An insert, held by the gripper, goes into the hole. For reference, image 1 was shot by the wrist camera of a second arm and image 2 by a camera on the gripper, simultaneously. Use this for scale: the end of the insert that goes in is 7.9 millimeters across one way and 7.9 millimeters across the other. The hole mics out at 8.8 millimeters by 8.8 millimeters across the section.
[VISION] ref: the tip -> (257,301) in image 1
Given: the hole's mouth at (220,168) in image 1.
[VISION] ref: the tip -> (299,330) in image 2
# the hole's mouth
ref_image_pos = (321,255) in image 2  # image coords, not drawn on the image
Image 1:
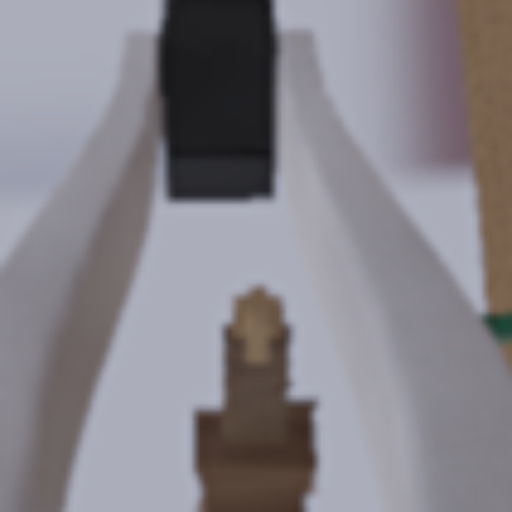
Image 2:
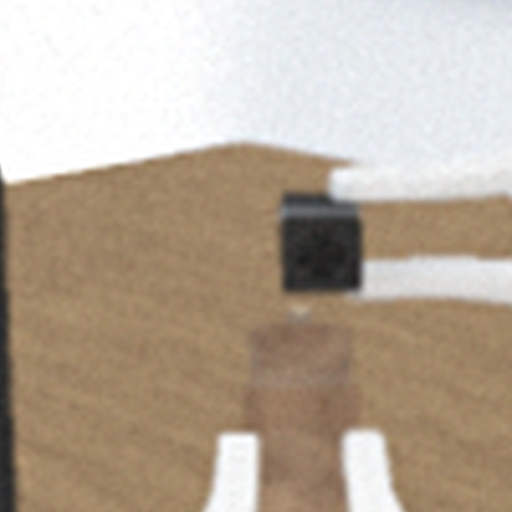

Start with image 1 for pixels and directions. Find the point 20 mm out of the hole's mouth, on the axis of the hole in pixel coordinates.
(221,279)
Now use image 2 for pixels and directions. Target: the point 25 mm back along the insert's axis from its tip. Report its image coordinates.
(300,379)
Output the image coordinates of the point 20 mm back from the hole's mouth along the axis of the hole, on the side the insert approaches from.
(323,283)
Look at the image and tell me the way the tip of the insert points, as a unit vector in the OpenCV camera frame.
[-0.01, -0.47, 0.88]
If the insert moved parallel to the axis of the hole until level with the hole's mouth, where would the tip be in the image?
(299,285)
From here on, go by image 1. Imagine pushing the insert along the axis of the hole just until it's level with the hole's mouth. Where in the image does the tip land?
(259,150)
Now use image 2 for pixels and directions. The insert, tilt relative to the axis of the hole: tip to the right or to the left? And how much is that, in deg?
0°
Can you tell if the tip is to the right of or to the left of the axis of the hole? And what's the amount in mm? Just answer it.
3.9 mm left
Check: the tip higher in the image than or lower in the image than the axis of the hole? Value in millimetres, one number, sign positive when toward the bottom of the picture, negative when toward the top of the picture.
5.5
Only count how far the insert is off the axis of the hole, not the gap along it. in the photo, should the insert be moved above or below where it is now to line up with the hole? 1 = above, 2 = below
1
